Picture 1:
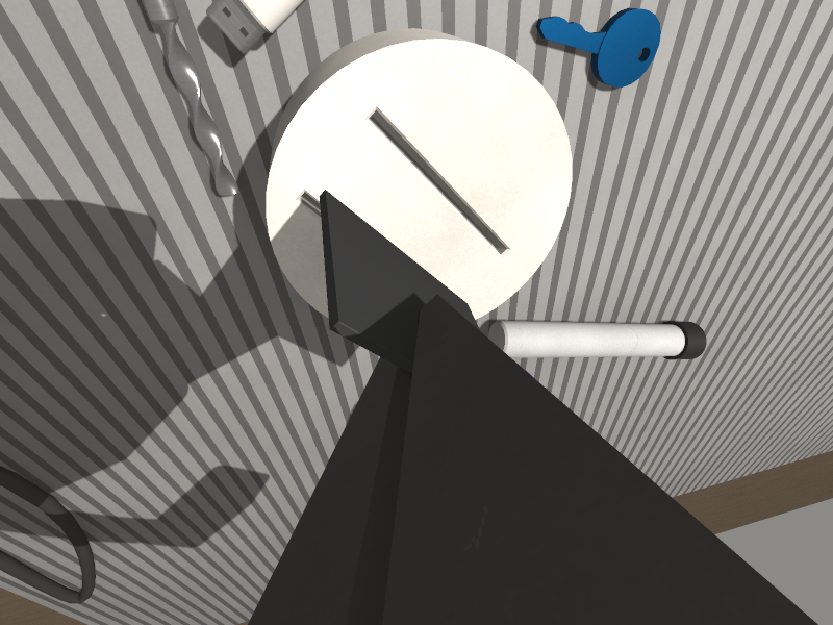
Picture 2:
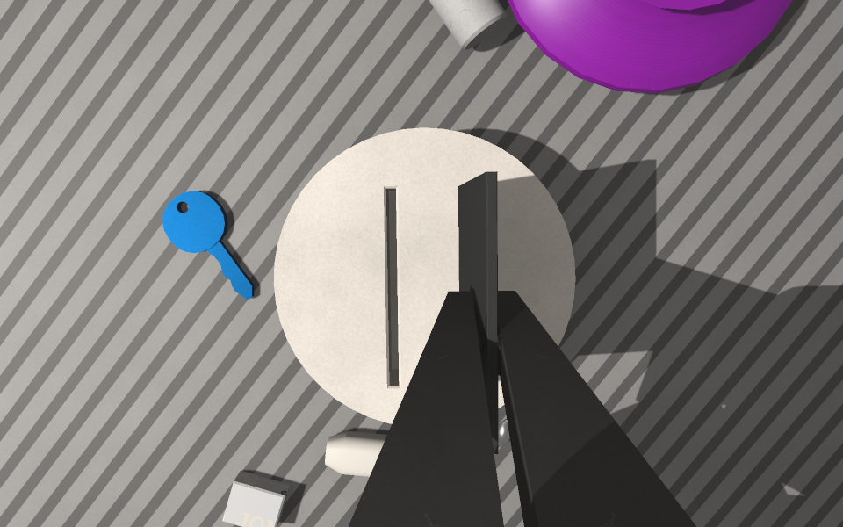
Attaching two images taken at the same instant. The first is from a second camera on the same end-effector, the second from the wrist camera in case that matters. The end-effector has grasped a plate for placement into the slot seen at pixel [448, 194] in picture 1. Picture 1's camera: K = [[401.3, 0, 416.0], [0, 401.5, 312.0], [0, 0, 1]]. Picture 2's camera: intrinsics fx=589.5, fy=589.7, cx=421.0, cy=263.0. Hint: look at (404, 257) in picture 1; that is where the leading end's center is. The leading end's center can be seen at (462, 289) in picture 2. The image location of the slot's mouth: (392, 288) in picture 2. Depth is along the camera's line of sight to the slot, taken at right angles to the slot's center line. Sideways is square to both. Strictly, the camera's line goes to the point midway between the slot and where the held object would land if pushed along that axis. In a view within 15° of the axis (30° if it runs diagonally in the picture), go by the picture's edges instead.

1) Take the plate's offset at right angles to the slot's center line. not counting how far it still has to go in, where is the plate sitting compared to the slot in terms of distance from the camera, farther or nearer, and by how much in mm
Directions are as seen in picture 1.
farther, 6.5 mm
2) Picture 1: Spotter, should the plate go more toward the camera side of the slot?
Yes
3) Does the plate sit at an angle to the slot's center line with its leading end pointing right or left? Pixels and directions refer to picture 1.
Right
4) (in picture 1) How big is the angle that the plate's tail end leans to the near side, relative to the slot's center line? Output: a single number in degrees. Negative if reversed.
-2.1
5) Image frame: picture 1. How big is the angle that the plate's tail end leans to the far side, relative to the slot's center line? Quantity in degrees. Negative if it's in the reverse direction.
2.1
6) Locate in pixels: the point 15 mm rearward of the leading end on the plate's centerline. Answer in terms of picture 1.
(415, 288)
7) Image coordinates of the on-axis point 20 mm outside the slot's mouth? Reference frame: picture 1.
(471, 225)
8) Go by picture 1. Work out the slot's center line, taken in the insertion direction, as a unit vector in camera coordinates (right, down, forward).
[-0.23, -0.62, 0.75]
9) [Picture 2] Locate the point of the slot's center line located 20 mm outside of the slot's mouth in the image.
(390, 298)
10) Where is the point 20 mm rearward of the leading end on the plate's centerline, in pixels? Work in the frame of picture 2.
(472, 298)
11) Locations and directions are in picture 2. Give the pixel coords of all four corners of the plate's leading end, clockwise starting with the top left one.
(458, 187), (466, 187), (467, 390), (459, 390)
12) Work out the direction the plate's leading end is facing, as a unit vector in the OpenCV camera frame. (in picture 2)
[-0.06, -0.07, 1.00]
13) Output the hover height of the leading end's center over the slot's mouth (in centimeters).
0.79
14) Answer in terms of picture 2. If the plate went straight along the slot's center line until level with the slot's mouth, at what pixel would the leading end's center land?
(460, 286)
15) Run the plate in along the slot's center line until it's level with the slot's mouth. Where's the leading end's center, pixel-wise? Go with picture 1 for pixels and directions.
(399, 244)
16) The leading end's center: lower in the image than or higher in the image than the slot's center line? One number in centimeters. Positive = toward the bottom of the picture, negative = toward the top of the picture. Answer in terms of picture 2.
-0.07
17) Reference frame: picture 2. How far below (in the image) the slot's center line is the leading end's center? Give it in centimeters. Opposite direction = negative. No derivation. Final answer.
-0.07
